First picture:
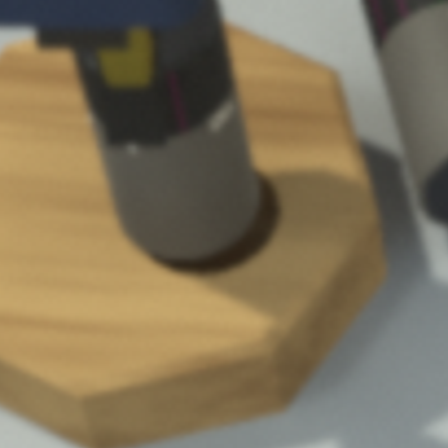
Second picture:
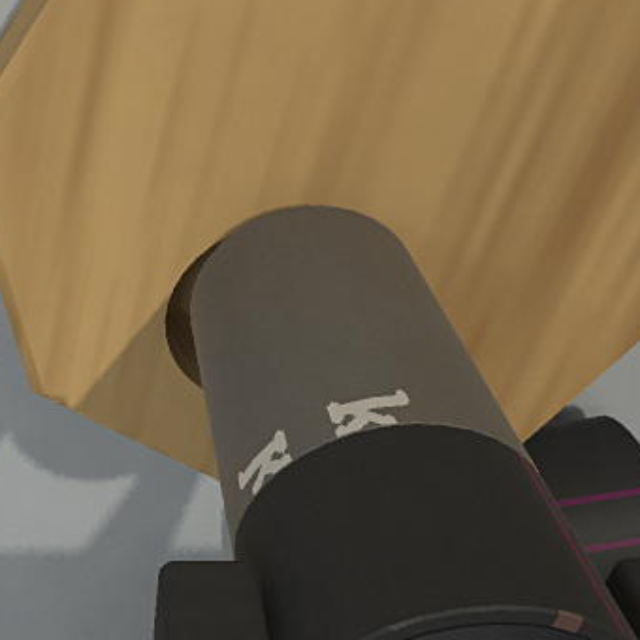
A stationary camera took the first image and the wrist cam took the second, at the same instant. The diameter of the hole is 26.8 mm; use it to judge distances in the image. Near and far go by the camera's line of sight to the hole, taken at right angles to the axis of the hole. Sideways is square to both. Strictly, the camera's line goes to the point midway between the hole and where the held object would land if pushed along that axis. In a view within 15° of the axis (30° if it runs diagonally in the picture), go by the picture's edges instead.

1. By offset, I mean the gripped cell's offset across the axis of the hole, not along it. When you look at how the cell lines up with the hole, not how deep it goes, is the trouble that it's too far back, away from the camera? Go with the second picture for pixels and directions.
No
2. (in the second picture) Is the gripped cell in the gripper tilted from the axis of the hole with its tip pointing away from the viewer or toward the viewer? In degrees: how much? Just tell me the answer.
0°
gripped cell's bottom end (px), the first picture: (187, 202)
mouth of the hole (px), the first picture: (206, 215)
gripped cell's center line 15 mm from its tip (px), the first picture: (175, 150)
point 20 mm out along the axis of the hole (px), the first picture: (189, 144)
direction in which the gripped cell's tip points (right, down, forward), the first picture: [0.08, 0.50, 0.86]
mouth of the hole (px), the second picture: (278, 319)
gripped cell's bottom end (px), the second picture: (302, 302)
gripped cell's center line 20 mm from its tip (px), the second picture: (347, 424)
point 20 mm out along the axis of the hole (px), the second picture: (318, 442)
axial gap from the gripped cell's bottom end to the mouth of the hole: 1 mm
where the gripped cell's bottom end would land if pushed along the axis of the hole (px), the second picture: (300, 296)
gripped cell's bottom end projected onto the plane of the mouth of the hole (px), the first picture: (188, 206)
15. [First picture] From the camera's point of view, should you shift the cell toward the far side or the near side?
The near side
